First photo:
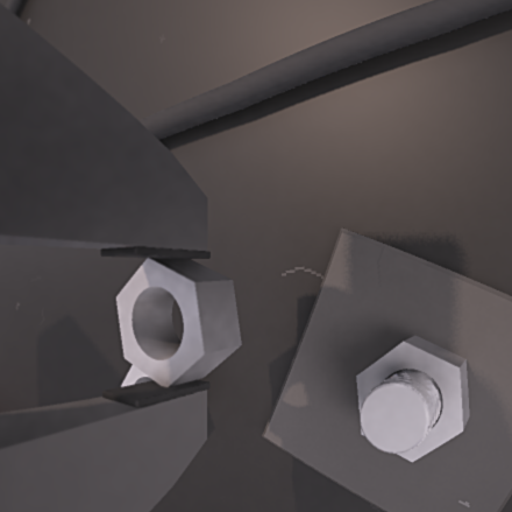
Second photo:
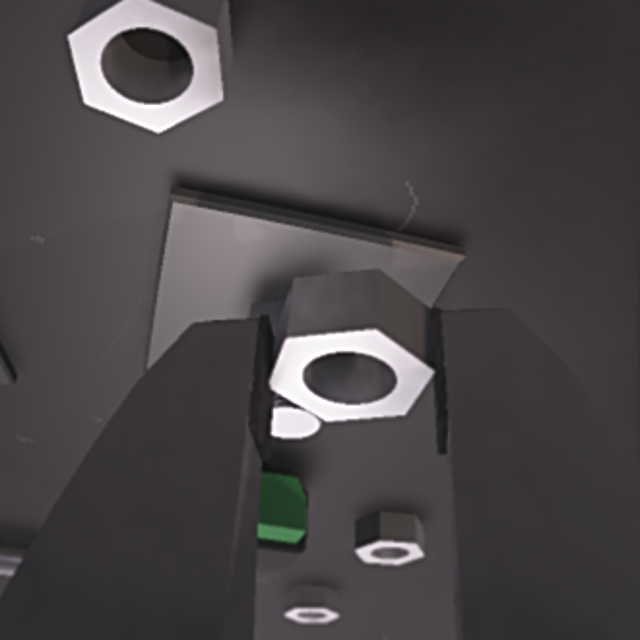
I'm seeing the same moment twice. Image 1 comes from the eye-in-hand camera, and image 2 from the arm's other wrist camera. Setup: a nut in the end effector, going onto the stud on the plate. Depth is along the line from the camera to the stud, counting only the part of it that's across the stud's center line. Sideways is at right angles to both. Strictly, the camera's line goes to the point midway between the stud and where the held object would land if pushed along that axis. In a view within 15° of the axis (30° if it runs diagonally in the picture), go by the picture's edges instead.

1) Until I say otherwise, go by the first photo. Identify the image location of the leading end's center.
[196, 317]
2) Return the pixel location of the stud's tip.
[392, 419]
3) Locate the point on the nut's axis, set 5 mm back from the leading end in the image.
[173, 320]
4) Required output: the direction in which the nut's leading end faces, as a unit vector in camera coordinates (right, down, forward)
[0.63, -0.04, 0.78]
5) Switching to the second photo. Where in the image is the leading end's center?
[353, 317]
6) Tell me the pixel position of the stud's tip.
[288, 423]
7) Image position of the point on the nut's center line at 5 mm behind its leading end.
[351, 353]
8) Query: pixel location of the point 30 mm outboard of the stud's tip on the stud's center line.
[279, 620]
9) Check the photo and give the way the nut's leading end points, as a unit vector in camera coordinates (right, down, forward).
[0.03, -0.81, 0.59]
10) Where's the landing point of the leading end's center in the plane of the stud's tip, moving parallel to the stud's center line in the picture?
[353, 295]
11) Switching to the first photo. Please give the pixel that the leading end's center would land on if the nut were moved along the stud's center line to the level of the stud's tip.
[209, 316]
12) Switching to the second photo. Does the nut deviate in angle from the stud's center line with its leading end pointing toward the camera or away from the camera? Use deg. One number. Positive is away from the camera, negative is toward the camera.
2
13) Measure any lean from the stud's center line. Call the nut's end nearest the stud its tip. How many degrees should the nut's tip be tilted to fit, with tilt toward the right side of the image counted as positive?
-3°
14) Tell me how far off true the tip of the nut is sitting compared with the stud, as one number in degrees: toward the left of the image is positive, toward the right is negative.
-3°
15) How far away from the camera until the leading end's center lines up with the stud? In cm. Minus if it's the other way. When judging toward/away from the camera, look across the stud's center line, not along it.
3.13
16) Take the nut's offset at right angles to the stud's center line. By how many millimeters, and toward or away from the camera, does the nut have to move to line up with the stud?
31.3 mm away from the camera.
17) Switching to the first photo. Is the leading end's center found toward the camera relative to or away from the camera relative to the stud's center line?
away
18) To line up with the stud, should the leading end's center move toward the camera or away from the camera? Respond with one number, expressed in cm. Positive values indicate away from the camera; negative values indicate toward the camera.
-2.33
